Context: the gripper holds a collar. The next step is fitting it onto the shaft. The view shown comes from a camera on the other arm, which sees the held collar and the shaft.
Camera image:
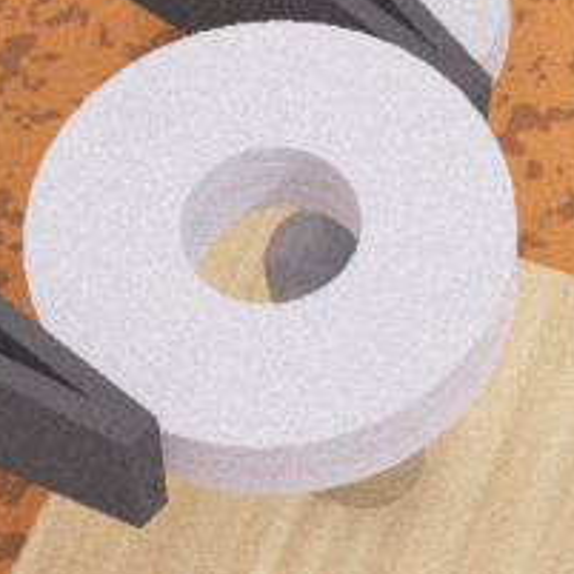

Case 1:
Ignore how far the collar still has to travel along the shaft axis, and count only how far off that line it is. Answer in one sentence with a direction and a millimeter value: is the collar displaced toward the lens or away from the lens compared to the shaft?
It is displaced 10.3 mm toward the lens.
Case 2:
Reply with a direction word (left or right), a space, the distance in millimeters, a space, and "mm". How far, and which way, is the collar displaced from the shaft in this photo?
left 5.0 mm
